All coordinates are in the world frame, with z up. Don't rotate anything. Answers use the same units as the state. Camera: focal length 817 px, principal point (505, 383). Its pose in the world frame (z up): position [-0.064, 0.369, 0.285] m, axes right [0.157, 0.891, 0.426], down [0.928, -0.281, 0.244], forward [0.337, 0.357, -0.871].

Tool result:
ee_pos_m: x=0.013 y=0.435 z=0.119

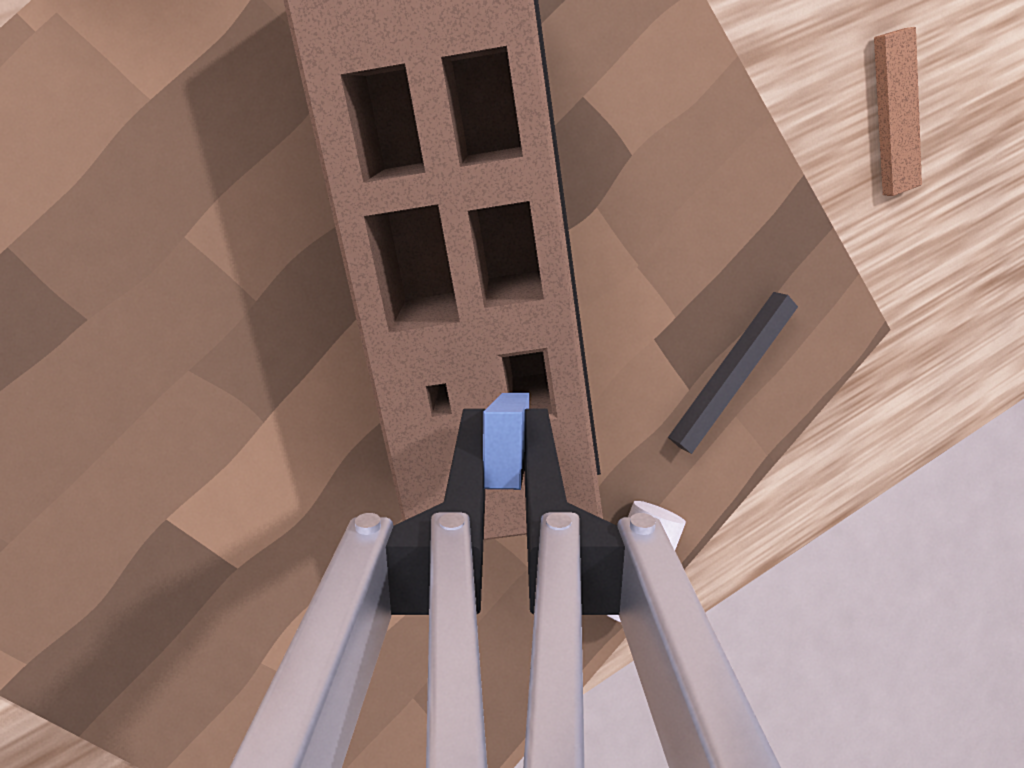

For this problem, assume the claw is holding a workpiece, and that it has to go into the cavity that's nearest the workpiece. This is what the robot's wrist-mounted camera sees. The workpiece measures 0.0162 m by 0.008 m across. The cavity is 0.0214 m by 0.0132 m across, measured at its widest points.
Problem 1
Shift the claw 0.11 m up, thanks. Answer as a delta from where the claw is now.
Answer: x=0.000 y=0.000 z=0.110
